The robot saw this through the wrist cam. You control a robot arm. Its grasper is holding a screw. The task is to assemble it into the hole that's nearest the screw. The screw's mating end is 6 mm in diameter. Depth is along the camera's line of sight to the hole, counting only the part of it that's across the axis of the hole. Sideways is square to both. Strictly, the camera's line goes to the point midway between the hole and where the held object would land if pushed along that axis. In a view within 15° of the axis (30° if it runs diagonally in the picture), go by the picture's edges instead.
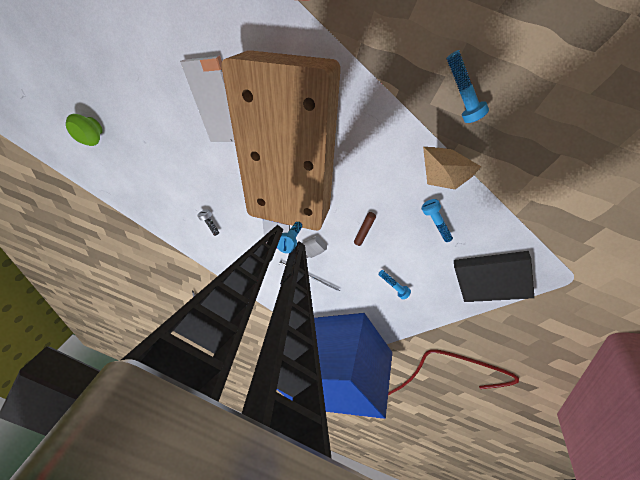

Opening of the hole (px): (307, 212)
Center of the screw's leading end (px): (298, 225)
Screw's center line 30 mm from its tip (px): (286, 243)
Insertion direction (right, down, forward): [0.28, -0.65, 0.71]
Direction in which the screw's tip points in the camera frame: [0.16, -0.39, 0.91]
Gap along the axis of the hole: 0.0095 m
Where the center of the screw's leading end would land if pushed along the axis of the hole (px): (302, 216)
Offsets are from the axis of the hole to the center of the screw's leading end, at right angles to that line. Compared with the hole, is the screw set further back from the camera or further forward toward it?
Further back
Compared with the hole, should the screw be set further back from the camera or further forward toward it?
Further forward
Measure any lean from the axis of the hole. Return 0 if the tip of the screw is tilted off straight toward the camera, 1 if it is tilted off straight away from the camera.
1
